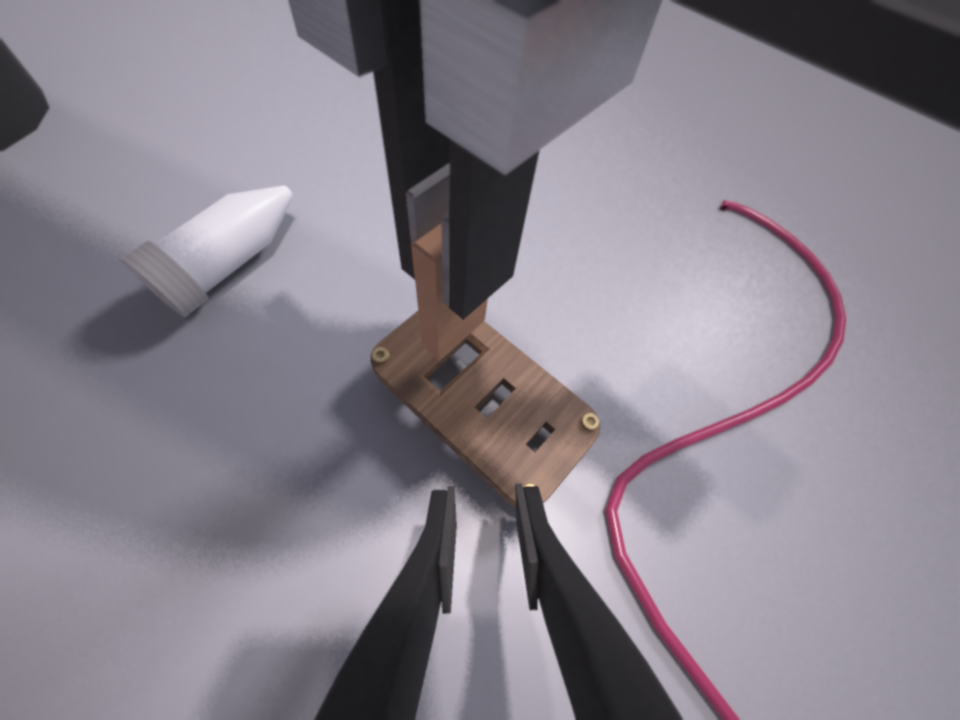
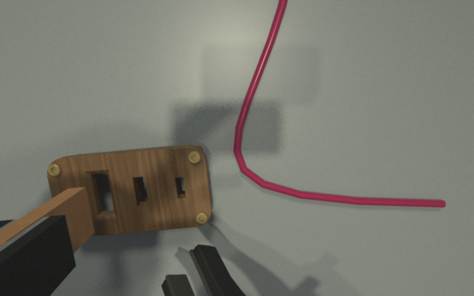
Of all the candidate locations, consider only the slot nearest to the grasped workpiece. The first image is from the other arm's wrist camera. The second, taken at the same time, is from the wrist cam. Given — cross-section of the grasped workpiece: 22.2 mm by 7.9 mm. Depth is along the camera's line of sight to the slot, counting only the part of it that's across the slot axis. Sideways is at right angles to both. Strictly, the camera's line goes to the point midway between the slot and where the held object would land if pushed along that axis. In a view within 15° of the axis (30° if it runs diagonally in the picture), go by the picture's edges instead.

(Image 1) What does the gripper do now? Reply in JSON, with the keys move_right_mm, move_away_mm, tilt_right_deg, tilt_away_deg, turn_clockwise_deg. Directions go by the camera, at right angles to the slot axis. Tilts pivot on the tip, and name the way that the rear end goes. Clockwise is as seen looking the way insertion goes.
{"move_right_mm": 0.1, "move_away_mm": -0.3, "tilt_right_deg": 0, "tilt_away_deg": 0, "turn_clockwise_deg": 0}
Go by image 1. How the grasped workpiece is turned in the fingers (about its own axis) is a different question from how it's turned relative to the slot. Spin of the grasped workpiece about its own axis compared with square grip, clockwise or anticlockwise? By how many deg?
0.0°
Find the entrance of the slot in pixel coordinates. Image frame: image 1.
(453, 361)
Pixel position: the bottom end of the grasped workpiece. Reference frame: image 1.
(454, 333)
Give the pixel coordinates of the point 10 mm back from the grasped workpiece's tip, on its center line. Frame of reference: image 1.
(454, 317)
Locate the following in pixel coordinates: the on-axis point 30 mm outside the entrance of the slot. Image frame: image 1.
(454, 317)
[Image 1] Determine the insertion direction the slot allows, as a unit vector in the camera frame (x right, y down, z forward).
[-0.06, 0.48, 0.88]
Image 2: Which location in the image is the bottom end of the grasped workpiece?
(82, 209)
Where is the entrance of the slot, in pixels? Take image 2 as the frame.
(101, 195)
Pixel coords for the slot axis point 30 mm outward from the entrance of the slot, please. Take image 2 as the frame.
(71, 220)
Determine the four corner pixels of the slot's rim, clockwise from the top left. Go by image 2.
(88, 175), (105, 173), (113, 214), (96, 216)
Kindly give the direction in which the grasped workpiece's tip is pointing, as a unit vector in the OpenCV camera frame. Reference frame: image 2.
[-0.02, -0.20, 0.98]
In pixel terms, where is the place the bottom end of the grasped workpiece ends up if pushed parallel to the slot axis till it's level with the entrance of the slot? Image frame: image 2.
(100, 194)
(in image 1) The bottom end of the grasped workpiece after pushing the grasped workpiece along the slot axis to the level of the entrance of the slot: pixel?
(453, 360)
